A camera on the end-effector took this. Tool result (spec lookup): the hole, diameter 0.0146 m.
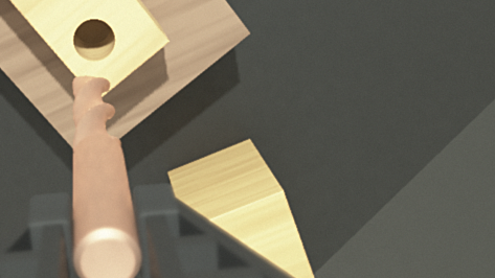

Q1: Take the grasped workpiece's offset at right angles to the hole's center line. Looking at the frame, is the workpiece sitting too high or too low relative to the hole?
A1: Too low
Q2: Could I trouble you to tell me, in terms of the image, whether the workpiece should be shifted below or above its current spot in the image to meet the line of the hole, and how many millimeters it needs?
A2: Above, 6 mm
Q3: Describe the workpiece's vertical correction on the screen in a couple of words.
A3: Move it up
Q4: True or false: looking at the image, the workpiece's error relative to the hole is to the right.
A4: False
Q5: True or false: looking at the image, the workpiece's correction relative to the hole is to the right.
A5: True
